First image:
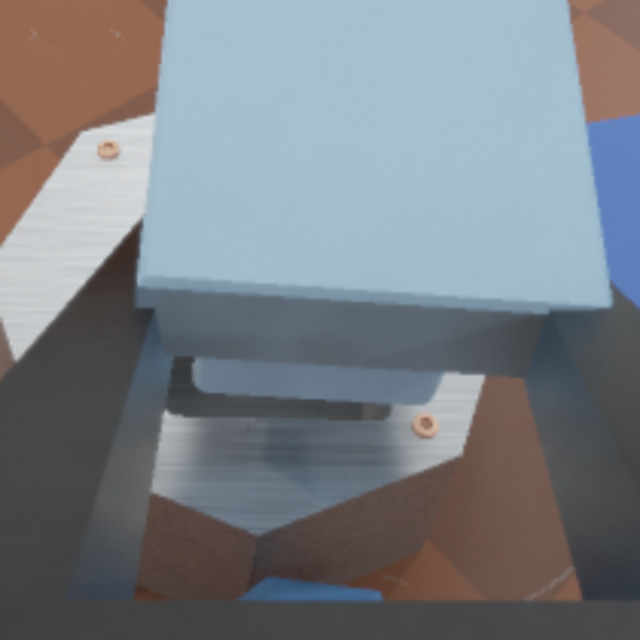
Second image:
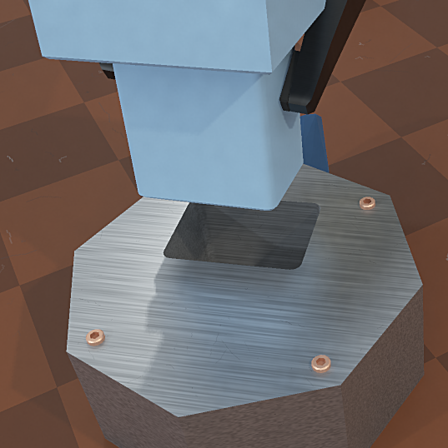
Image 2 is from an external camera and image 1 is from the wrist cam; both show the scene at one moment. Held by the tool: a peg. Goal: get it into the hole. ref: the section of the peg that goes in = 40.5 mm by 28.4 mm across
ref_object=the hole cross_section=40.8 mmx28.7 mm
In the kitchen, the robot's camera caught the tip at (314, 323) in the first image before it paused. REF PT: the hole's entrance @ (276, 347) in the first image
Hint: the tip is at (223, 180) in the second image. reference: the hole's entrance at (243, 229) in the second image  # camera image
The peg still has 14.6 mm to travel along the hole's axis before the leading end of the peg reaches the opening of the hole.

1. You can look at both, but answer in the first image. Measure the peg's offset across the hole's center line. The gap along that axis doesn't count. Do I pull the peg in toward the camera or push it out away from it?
Push it out away from the camera, 3.1 mm.
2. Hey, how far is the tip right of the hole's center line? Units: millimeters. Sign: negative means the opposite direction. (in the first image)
+5.8
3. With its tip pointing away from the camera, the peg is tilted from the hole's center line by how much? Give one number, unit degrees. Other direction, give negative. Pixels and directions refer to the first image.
+8.2
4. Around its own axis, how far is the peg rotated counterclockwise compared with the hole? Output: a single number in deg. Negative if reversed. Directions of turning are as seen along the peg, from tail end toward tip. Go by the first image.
-2.3
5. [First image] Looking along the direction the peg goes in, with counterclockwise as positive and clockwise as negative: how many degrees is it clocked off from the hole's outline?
-2.3°
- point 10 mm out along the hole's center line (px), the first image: (282, 316)
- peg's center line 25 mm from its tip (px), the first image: (333, 253)
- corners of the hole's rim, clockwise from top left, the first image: (168, 279), (379, 286), (393, 421), (161, 416)
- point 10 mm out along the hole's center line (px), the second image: (238, 203)
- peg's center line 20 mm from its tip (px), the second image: (214, 116)
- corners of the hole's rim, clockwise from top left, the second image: (194, 193), (322, 203), (299, 270), (160, 257)
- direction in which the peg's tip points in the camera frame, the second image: [0.03, 0.84, 0.55]
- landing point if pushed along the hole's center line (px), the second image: (231, 219)
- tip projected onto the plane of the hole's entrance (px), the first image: (305, 368)
